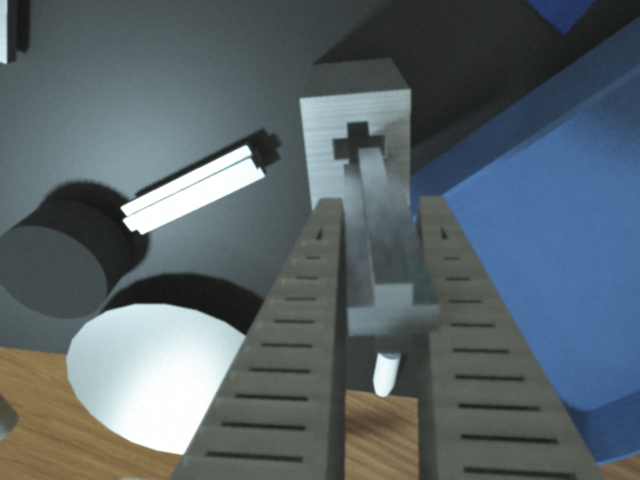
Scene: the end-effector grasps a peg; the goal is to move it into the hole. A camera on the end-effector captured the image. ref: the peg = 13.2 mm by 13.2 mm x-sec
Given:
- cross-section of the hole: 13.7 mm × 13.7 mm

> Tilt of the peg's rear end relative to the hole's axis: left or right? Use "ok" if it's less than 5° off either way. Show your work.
Tip at (369, 172)
50 mm back along its center line: (387, 286)
If it were straight, that would be at (385, 285)
The difference has a component of 1.8 px right
At about 6.18 px/mm, that's 1.8 / 6.18 = 0.3 mm
Its rear end leans asin(0.3 / 50) = 0° that way
So: ok

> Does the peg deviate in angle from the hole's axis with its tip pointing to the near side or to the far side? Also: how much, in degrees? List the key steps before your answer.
Tip at (369, 172)
50 mm back along its center line: (387, 286)
If it were straight, that would be at (385, 285)
The difference has a component of 1.3 px to the far side
At about 4.98 px/mm, that's 1.3 / 4.98 = 0.3 mm
Its rear end leans asin(0.3 / 50) = 0° that way
So: 0°

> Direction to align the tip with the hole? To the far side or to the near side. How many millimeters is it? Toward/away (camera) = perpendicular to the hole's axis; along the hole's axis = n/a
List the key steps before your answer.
Tip at (369, 172), hole at (359, 147)
Gap along the axis ≈ 4.2 mm
Pushed straight in, it lands at (368, 166)
Its miss has a component of 20.0 px to the far side
Scale that way ≈ 3.6 px/mm
Offset = 20.0 / 3.6 = 5.6 mm
So: Near side, 5.6 mm

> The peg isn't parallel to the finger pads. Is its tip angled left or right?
Left

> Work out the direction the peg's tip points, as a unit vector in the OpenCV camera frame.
[0.03, -0.50, 0.86]
